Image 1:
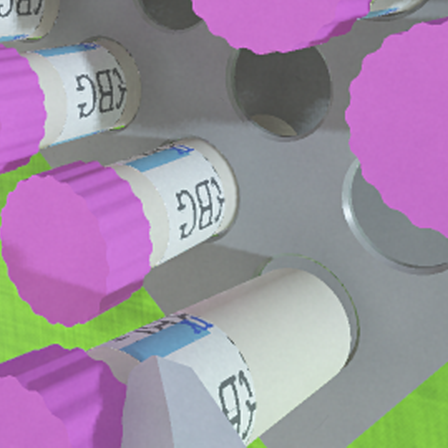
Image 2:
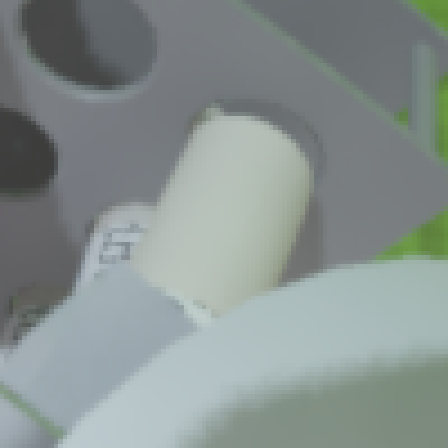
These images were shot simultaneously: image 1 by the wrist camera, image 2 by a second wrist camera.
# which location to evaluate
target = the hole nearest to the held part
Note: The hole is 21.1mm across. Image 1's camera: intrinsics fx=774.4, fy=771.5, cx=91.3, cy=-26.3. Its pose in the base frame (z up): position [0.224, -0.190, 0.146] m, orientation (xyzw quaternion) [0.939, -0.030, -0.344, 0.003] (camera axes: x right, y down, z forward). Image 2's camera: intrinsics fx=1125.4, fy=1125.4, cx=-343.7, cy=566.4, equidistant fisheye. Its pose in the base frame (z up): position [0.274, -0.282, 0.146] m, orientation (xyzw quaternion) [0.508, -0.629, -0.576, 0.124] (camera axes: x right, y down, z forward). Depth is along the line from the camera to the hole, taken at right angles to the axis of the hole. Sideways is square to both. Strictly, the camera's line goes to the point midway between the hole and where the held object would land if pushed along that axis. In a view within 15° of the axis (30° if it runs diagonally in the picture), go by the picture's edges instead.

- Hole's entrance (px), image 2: (253, 155)
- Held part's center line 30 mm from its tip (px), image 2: (191, 301)
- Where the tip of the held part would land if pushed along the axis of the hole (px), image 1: (308, 315)
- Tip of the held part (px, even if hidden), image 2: (250, 166)
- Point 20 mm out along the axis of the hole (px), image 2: (236, 246)
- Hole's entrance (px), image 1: (301, 313)
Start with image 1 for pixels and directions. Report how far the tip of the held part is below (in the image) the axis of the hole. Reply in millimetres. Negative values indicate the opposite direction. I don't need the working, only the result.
1.1
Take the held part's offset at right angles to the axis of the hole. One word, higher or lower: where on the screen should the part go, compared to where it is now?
higher
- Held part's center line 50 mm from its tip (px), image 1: (148, 413)
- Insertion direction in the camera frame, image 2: [0.43, -0.85, 0.31]
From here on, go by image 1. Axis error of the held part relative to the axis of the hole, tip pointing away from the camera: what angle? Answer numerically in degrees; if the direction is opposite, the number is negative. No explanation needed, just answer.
7
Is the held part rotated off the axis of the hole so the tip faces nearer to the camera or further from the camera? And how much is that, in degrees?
Further, 7 deg
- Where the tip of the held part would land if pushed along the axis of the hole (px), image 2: (253, 149)
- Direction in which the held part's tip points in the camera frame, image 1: [0.61, 0.11, 0.78]
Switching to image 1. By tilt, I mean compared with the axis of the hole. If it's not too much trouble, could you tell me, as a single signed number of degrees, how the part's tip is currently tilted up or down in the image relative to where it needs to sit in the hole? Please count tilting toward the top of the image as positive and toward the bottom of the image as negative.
-4°
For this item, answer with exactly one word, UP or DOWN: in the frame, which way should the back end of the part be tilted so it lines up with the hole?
DOWN
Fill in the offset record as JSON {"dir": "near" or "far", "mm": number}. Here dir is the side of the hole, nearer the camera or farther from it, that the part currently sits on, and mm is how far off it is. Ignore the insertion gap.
{"dir": "near", "mm": 0.9}
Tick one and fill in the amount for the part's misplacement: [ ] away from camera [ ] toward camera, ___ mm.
Toward camera, 0.9 mm
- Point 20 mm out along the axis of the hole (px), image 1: (249, 355)
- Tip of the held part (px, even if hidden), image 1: (298, 323)
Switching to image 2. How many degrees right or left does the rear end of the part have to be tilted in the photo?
8° right.
